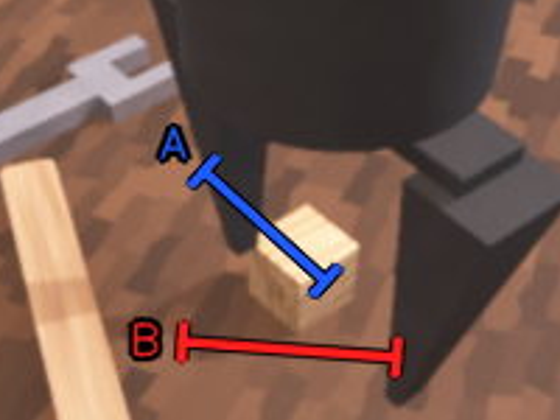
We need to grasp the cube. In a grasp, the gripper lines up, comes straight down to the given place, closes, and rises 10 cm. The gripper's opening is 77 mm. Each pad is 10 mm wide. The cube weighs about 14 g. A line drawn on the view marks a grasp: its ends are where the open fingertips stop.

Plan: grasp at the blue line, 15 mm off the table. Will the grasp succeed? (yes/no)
no
